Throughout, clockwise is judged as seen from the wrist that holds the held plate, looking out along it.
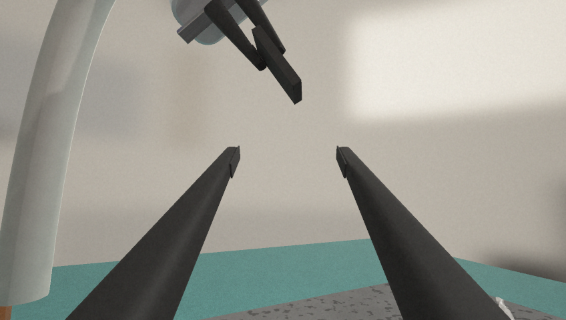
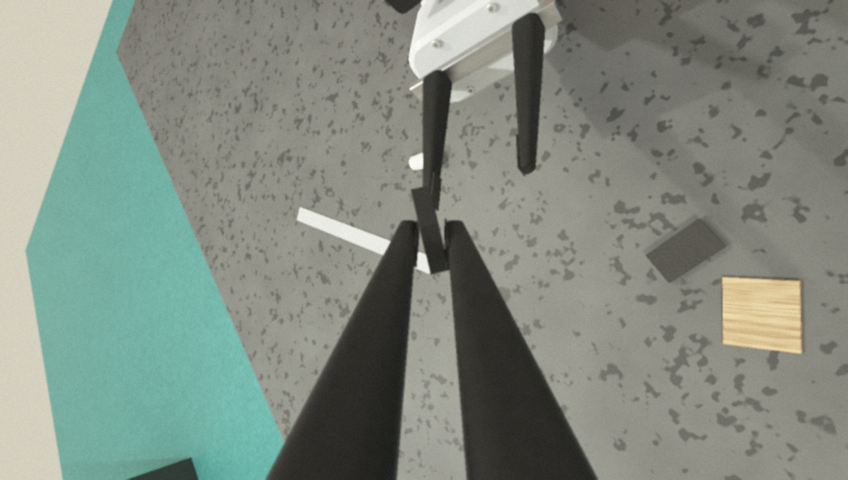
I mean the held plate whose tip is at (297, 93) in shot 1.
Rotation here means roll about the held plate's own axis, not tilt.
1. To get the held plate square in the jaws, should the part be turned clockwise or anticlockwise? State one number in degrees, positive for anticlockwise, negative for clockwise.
-13.2

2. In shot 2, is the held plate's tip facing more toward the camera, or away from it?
Away
